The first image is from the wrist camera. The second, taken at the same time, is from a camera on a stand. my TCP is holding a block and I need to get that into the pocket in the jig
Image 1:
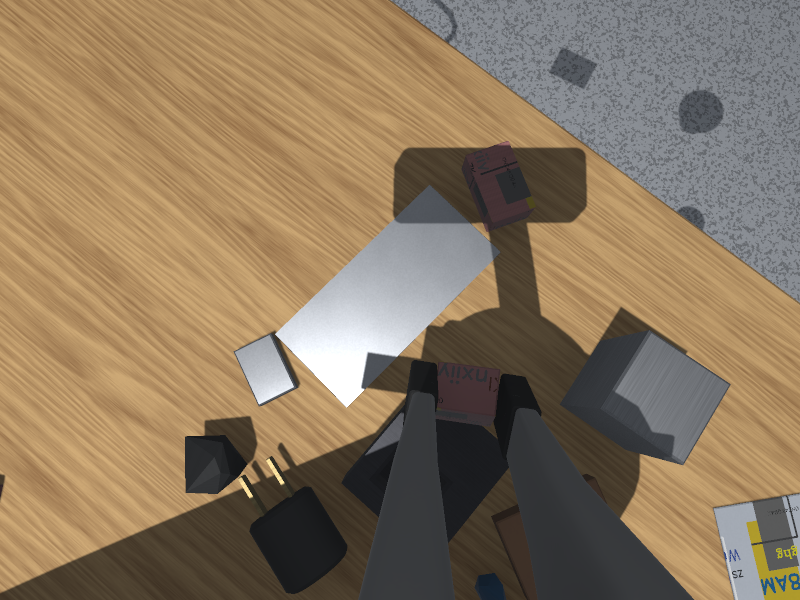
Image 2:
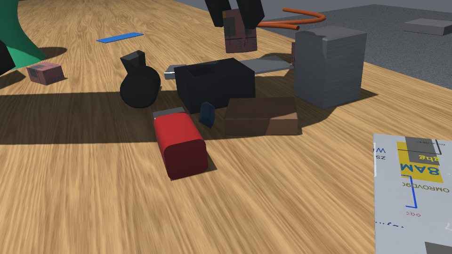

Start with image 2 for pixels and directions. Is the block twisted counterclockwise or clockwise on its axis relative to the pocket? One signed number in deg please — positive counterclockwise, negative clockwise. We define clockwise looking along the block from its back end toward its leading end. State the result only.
+32.3
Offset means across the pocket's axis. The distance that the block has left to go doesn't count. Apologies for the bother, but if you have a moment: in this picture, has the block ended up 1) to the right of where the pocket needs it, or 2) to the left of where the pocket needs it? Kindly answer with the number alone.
1
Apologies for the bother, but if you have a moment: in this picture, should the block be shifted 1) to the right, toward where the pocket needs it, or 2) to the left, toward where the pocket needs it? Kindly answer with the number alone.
2
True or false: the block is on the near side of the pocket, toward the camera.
False
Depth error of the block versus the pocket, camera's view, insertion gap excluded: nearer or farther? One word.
farther
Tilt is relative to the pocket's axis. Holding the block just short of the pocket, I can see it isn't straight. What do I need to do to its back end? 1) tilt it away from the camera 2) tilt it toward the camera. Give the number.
2
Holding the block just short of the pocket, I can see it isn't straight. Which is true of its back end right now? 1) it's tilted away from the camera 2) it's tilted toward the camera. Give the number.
1
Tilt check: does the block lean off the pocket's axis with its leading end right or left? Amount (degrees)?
0.5° right
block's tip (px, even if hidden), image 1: (465, 402)
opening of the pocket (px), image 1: (411, 481)
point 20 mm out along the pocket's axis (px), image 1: (413, 490)
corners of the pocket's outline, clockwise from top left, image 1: (404, 444), (447, 482), (418, 518), (375, 479)
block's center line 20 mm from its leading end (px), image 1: (465, 394)
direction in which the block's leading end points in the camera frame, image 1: [0.10, 0.32, 0.94]
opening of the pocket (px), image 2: (201, 70)
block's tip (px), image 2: (241, 52)
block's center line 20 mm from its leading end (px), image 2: (239, 25)
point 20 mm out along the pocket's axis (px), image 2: (198, 44)
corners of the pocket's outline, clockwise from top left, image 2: (187, 68), (208, 64), (216, 72), (194, 75)
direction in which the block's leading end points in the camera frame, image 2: [0.09, 0.96, 0.26]
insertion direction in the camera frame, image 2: [0.07, 0.89, 0.45]
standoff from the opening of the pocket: 7.6 mm
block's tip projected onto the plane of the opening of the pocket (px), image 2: (242, 61)
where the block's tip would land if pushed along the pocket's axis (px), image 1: (462, 401)
